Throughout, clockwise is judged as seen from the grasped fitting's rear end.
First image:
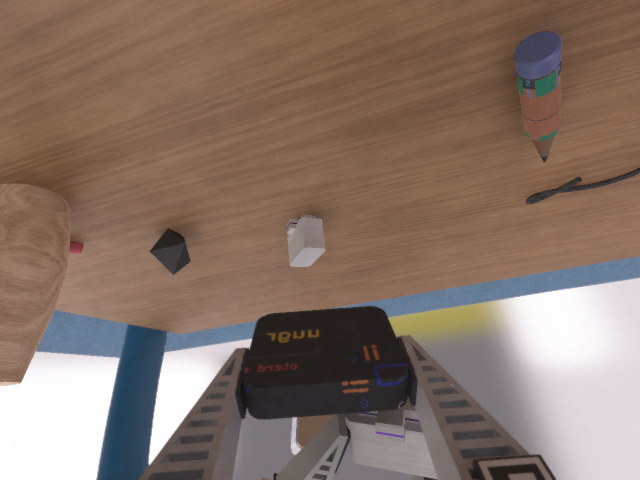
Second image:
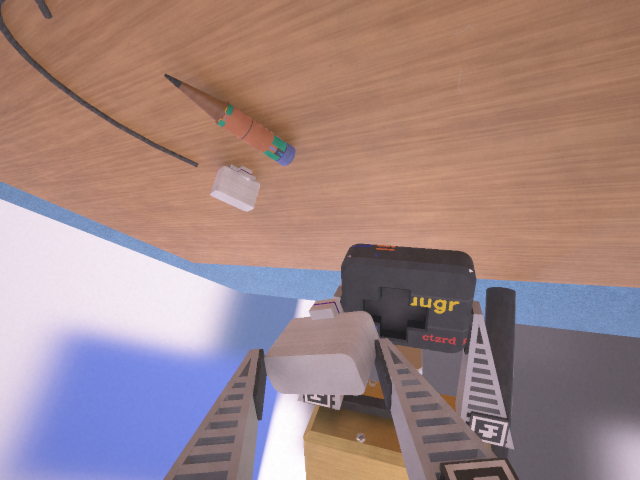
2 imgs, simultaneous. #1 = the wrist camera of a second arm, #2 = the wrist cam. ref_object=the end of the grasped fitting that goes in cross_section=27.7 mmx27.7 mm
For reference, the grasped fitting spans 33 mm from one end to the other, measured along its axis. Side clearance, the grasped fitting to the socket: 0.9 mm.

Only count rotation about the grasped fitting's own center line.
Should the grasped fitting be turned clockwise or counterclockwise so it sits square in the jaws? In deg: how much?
clockwise, 19°
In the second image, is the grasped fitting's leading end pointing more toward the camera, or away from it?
away
